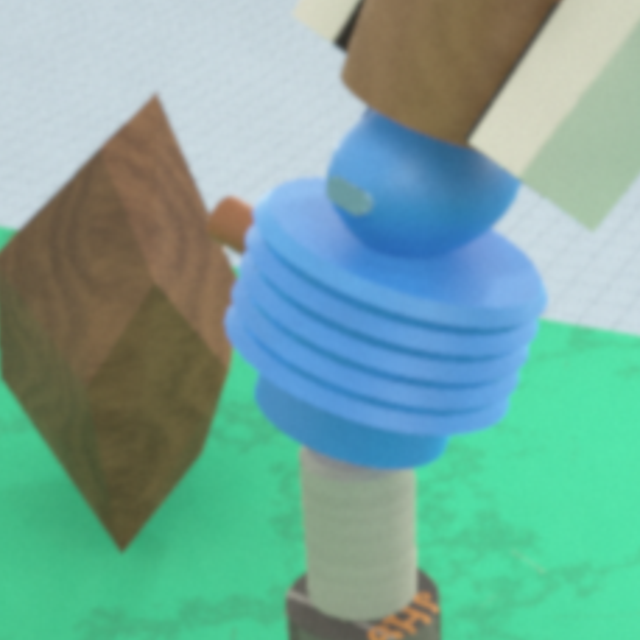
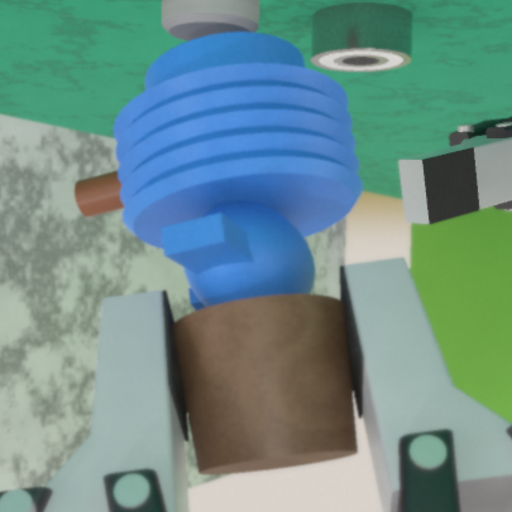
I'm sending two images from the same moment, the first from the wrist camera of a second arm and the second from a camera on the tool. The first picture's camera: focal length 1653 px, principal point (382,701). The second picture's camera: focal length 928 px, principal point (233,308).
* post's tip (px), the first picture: (356,445)
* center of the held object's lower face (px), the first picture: (350,417)
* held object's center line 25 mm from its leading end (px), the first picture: (405,244)
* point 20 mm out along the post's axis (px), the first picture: (350,310)
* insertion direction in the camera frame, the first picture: [0.03, 0.79, 0.62]
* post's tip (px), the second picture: (210,33)
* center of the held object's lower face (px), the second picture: (224,74)
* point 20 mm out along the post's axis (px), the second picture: (207,154)
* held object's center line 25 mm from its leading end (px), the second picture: (243,213)
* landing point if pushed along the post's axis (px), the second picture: (225,36)
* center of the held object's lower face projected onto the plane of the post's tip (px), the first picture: (352,457)

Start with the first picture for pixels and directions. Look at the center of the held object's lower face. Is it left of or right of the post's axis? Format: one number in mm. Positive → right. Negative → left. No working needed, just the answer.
-1

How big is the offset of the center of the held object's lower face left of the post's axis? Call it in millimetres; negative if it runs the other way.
+1

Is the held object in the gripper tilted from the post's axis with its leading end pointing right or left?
left

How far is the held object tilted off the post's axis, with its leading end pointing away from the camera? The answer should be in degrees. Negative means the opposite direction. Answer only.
-1

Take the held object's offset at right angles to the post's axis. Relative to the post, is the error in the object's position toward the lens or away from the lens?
Toward the lens

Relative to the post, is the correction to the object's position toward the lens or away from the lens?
Away from the lens

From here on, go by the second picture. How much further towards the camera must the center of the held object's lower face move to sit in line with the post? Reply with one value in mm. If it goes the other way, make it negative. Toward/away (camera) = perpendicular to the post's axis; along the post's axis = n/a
+2
